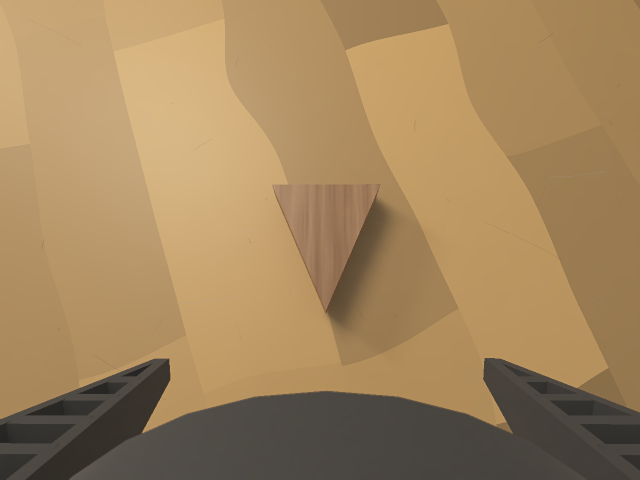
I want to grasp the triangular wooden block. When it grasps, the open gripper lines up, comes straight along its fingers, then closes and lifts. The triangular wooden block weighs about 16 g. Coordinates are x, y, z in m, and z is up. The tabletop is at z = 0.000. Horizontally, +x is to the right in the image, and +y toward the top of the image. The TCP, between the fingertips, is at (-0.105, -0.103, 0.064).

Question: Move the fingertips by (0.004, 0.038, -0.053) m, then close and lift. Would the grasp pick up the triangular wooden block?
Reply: Yes.
